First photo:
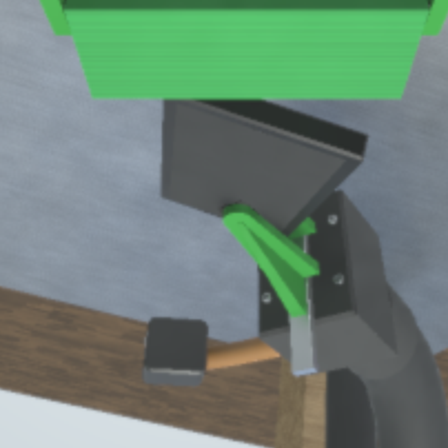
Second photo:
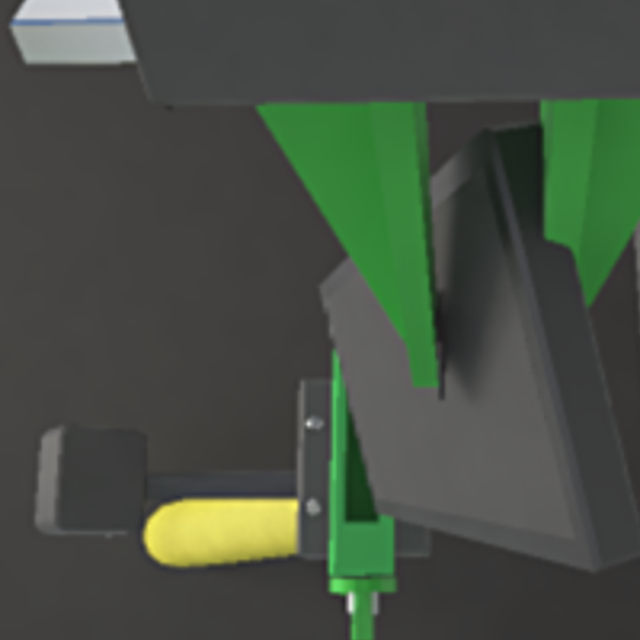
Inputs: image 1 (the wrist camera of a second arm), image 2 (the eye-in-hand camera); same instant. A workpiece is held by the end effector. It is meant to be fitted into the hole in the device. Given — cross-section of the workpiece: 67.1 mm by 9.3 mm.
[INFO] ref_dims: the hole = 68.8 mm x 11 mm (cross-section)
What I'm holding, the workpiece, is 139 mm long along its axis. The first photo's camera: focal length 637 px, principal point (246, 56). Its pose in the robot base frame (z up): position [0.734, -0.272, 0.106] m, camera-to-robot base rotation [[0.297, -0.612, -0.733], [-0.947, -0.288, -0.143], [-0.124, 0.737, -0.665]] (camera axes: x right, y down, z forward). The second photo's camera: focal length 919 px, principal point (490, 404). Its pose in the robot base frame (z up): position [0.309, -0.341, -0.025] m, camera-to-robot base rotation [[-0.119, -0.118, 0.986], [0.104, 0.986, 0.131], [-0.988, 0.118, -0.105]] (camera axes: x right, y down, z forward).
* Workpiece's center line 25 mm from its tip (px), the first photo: (256, 138)
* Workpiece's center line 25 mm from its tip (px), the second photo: (383, 391)
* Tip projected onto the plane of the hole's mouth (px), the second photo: (363, 409)
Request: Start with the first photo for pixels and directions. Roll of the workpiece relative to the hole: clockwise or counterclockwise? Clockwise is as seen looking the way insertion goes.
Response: Counterclockwise
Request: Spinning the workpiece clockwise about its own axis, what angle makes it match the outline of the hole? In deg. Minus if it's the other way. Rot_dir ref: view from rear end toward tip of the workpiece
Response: 16
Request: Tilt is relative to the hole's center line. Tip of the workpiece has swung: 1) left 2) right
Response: 2
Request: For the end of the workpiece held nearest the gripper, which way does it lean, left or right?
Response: left
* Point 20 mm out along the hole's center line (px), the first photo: (264, 113)
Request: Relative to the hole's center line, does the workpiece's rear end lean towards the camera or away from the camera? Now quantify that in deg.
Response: 13 degrees away
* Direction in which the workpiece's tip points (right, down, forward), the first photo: [0.13, -0.44, -0.89]
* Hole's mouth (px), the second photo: (363, 411)
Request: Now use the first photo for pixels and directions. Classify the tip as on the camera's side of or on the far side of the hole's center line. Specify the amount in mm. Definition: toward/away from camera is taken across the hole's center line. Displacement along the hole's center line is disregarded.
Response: 0 mm
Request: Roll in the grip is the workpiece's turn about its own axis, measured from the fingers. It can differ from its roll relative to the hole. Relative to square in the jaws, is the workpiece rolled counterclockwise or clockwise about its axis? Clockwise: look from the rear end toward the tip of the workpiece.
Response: Counterclockwise
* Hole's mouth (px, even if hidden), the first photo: (266, 75)
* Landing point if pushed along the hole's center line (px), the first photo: (269, 75)
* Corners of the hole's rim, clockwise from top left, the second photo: (347, 304), (382, 305), (380, 523), (343, 523)
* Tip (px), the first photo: (267, 113)
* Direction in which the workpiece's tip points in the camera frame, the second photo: [-0.35, 0.05, 0.94]
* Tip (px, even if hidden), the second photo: (362, 396)
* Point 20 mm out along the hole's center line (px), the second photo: (362, 399)
